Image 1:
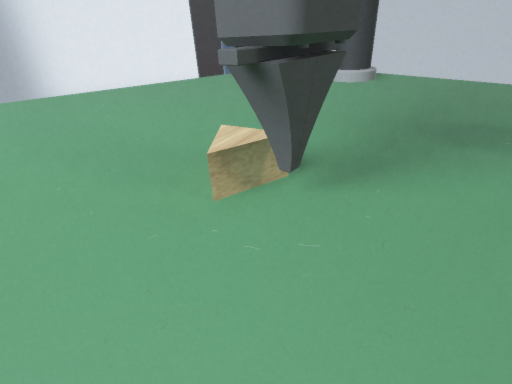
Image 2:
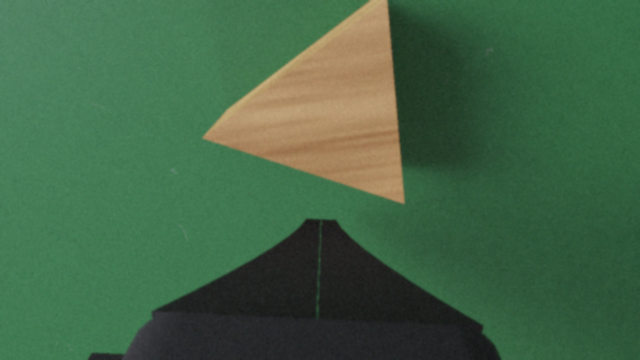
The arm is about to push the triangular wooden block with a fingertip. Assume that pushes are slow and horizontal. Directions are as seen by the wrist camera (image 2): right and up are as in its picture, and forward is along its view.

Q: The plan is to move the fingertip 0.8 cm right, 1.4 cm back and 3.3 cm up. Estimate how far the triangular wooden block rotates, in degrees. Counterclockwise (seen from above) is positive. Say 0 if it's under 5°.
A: 20

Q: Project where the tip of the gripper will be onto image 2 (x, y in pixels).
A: [346, 122]

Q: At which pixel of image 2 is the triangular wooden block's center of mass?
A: [330, 105]

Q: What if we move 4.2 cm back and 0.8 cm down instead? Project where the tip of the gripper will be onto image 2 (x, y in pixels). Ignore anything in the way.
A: [321, 280]

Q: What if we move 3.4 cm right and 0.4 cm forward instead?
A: [420, 227]
